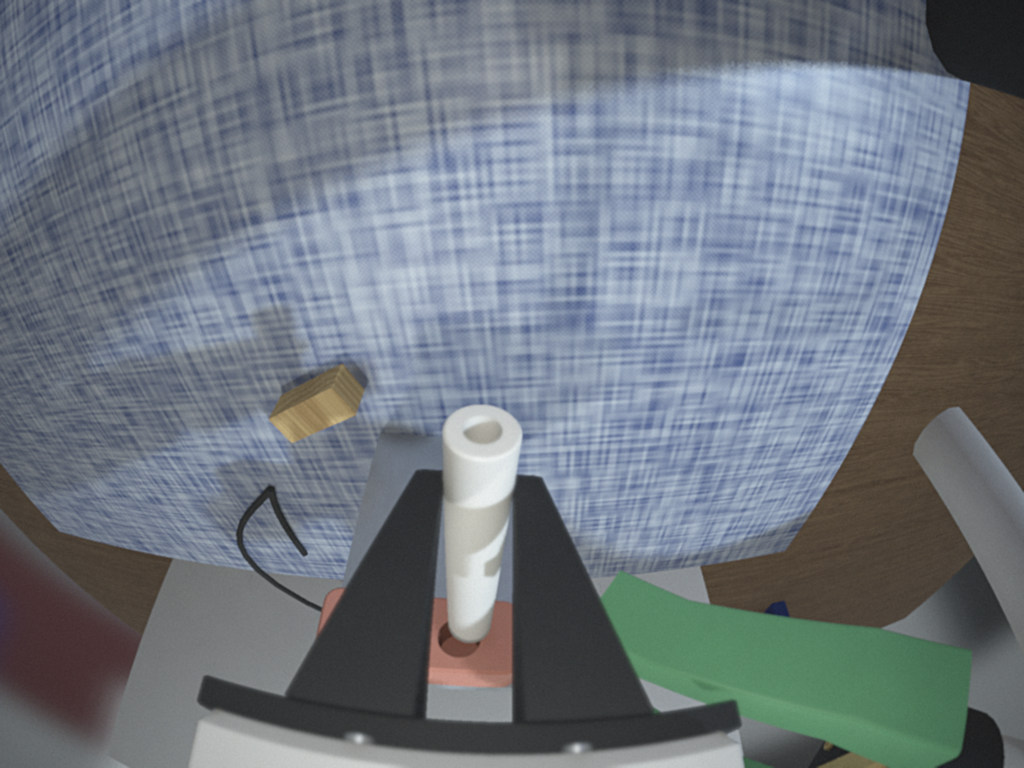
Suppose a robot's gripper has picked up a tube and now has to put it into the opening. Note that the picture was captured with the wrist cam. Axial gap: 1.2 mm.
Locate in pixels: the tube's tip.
(469, 623)
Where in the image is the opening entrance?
(459, 638)
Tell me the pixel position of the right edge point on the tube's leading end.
(490, 624)
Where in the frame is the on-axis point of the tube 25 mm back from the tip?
(470, 600)
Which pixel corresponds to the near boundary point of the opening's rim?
(459, 657)
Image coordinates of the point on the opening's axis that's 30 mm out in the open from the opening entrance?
(458, 611)
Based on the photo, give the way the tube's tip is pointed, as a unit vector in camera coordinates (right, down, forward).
[-0.10, 0.77, 0.63]
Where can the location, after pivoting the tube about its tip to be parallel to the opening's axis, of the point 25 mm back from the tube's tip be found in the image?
(470, 600)
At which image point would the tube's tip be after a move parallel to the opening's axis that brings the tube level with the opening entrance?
(469, 624)
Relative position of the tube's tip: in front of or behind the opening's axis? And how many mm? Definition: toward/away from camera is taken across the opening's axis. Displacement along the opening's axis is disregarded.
Behind, 6.2 mm
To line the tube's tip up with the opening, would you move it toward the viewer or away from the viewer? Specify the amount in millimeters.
Toward, 6.2 mm
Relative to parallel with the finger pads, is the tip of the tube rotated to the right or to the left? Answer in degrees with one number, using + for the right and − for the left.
-1
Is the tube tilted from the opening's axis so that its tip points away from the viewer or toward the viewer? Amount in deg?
0°
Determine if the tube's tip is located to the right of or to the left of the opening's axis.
Right
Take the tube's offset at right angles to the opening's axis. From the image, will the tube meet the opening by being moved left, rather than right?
Yes
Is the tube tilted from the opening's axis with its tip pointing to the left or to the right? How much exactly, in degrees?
Left, 1°
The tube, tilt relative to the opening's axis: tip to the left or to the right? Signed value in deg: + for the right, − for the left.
-1
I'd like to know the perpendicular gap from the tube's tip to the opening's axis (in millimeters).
7.6 mm
